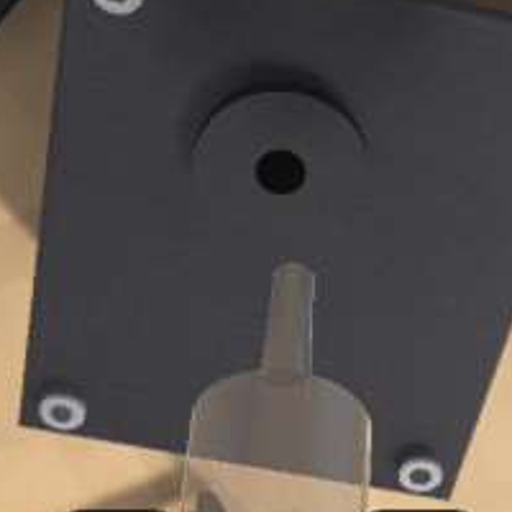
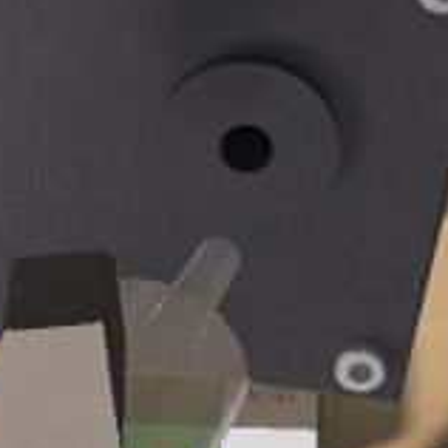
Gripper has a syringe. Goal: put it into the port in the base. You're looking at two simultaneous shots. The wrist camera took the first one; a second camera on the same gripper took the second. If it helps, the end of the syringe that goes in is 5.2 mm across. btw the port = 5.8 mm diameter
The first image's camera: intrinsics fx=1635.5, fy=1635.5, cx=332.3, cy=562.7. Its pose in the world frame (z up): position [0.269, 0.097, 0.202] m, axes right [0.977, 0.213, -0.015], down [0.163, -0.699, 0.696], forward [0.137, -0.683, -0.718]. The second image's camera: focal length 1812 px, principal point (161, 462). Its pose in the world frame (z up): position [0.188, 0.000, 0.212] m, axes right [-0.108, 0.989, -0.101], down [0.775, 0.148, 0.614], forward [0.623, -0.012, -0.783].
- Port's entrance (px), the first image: (280, 172)
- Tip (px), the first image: (293, 276)
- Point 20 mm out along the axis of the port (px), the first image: (273, 273)
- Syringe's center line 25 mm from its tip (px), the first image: (277, 469)
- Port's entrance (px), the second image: (246, 149)
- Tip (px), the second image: (219, 255)
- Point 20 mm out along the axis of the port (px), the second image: (233, 247)
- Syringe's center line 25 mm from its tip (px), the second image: (135, 394)
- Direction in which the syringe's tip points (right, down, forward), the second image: [0.32, -0.58, 0.75]
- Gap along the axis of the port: 18 mm
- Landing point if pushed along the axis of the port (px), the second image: (232, 166)
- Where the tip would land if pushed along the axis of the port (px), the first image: (299, 185)
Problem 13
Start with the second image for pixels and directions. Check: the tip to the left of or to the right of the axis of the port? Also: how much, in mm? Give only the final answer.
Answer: Left, 1 mm
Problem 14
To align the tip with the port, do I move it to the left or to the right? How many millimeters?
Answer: Right, 1 mm
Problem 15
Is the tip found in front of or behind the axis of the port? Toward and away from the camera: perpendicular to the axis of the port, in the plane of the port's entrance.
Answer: Behind
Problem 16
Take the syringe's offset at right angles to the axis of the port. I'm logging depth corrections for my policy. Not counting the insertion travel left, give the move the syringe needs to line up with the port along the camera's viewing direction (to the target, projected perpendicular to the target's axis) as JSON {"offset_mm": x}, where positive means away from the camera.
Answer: {"offset_mm": -2}
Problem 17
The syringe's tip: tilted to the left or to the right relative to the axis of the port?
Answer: Right
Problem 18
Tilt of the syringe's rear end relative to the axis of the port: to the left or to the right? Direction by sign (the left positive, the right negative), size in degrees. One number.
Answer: 13
